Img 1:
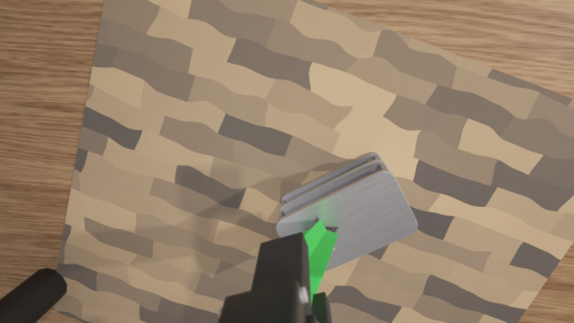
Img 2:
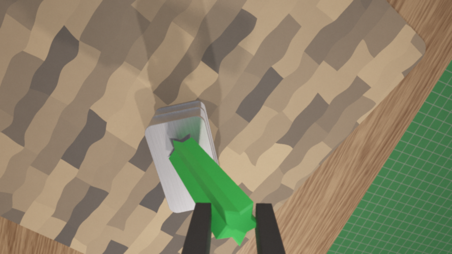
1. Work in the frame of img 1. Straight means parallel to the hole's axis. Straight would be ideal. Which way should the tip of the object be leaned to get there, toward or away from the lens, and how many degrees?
Toward the lens, 19°
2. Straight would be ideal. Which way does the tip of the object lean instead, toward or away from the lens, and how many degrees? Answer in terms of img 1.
Away from the lens, 19°
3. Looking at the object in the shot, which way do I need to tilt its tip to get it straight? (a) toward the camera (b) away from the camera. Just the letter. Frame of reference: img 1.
a
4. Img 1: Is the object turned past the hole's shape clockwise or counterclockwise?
clockwise
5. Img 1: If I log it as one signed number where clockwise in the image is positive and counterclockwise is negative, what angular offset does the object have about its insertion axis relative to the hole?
11°
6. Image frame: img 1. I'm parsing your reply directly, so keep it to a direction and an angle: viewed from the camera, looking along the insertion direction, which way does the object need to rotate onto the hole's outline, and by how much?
counterclockwise 11°
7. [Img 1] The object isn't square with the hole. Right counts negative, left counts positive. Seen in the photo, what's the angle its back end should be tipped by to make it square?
-7°
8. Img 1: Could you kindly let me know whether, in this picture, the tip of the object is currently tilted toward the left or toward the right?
The tip is tilted toward the right.
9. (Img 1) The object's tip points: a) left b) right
b
